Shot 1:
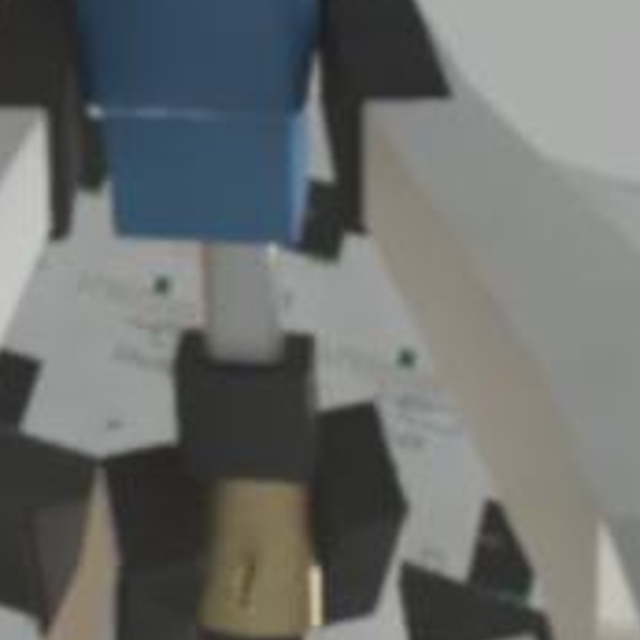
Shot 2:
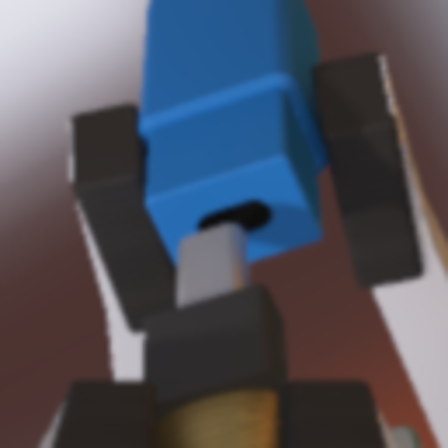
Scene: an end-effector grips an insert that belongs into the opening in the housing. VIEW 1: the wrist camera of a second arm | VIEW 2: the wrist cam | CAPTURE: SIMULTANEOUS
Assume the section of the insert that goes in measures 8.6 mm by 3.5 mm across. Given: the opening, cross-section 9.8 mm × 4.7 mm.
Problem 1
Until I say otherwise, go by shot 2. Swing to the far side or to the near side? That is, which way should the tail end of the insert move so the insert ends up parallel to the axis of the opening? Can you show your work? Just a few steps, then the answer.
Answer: If it were straight, the insert would be seen about 37° from end-on
It's seen about 40° from end-on
Its tail end leans 40 - 37 = 3° to the far side, so its tip points to the near side
Answer: Near side
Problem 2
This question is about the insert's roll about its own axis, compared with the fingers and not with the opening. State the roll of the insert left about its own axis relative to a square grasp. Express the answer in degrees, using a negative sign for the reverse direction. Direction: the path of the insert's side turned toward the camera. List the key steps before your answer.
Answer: Across its tip, its midline runs from [180, 249] to [243, 230]
Square in the fingers, that would run from [178, 240] to [245, 239]
So it's rolled about 21° left
Answer: 21
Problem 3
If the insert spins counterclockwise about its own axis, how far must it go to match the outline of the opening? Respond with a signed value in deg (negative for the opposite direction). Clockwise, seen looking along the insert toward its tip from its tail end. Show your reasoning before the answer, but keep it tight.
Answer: Across its tip, its midline runs from [180, 249] to [243, 230]
Matched to the opening, that would run from [180, 250] to [242, 230]
So it's rolled about 0°
Answer: 0
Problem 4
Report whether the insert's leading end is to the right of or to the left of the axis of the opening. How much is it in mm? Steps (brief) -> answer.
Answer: Tip at [211, 240], opening at [234, 221]
Gap along the axis ≈ 5.6 mm
Pushed straight in, it lands at [211, 213]
Its miss has a component of 22.6 px left
Scale that way ≈ 8.07 px/mm
Offset = 22.6 / 8.07 = 2.8 mm
Answer: Left, 2.8 mm
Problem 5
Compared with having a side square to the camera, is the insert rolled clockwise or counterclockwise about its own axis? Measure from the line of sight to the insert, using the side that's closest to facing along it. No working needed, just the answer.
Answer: Counterclockwise
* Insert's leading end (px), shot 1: [239, 235]
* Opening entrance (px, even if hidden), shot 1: [213, 203]
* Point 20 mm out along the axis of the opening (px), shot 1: [222, 355]
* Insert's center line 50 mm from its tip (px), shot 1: [255, 604]
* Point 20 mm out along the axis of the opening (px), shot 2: [235, 324]
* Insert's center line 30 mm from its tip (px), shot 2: [216, 419]
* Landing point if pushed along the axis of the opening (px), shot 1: [237, 191]
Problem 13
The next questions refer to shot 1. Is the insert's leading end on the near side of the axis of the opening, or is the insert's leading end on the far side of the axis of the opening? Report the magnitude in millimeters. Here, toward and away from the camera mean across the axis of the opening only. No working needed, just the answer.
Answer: Far side, 1.8 mm
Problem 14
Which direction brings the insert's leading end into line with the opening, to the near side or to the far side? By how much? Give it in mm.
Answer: Near side, 1.8 mm
